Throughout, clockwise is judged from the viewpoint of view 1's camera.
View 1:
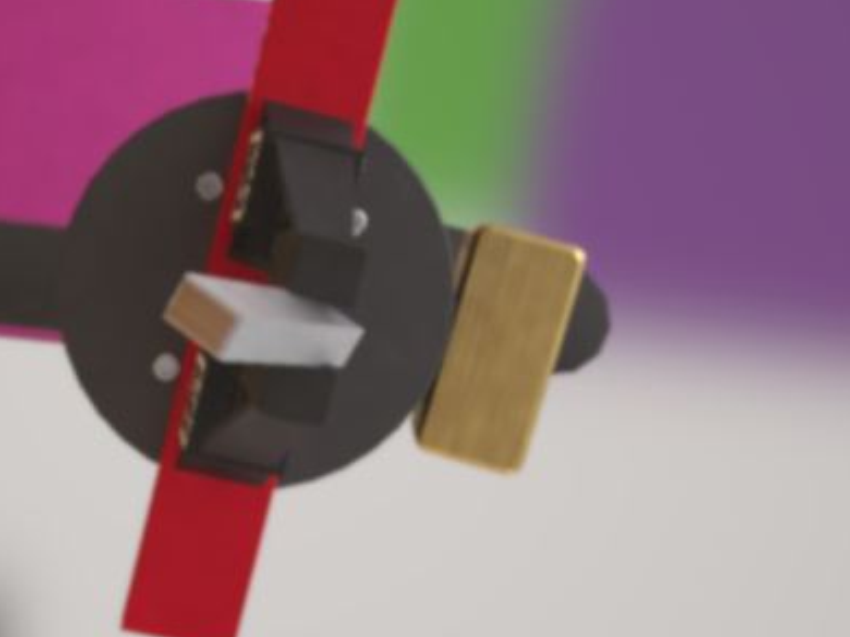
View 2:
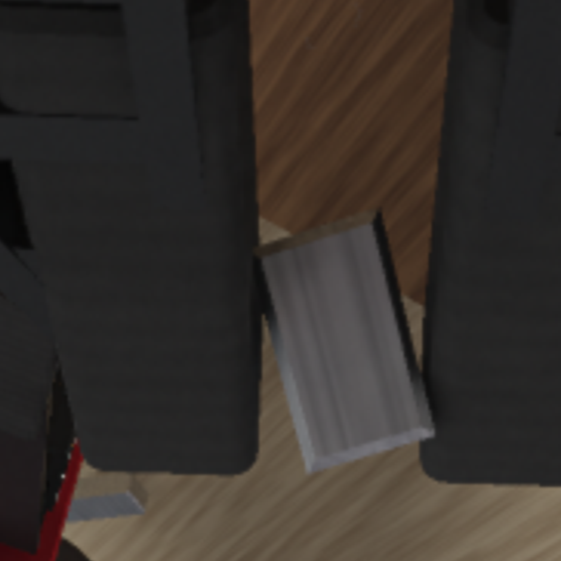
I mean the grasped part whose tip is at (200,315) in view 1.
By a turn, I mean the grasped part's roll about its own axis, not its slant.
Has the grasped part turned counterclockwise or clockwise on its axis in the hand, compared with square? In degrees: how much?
clockwise, 18°

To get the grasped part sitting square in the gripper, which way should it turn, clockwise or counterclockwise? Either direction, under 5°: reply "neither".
counterclockwise
